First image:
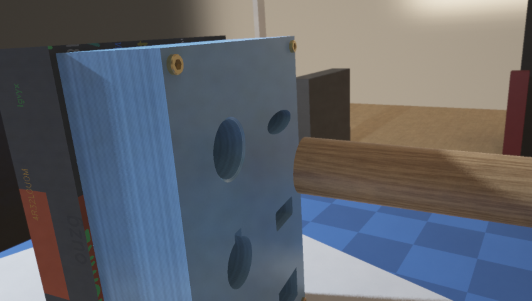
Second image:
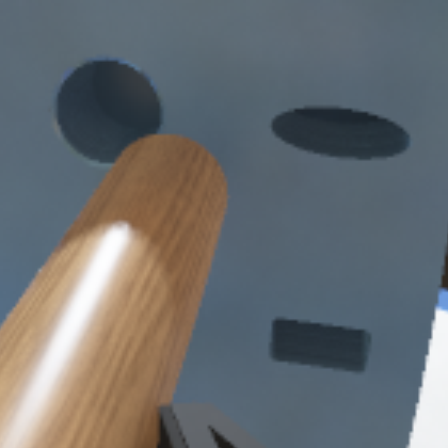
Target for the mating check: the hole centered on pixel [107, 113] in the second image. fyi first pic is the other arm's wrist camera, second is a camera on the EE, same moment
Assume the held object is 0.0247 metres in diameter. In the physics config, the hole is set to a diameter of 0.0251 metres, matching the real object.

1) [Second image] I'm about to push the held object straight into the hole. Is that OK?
No. Swing the held object's tail end 2° up in the image, pivoting on its leading end. Move the held object 0.019 m left and 0.009 m up in the image. Then slide it straight in.
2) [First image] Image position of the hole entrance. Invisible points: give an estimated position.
(230, 149)
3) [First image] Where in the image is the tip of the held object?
(303, 165)
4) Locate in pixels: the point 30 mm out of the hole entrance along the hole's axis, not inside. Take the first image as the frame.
(299, 154)
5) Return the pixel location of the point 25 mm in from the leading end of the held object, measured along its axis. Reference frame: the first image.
(360, 172)
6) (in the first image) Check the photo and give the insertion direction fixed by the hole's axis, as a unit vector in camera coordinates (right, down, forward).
[-0.91, -0.06, 0.40]
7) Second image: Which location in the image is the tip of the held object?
(168, 191)
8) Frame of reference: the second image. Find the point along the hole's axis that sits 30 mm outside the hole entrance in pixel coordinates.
(77, 141)
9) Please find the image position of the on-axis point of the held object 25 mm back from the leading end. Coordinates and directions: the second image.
(149, 233)
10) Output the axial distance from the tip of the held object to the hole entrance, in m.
0.025 m
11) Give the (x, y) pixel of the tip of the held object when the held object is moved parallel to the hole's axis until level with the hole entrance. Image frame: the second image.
(183, 162)
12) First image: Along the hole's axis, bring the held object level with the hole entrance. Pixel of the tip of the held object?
(251, 161)
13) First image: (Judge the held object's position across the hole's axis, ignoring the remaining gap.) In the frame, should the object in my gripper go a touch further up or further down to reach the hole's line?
up
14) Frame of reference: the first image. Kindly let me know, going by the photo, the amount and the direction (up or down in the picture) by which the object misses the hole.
Down, 4 mm
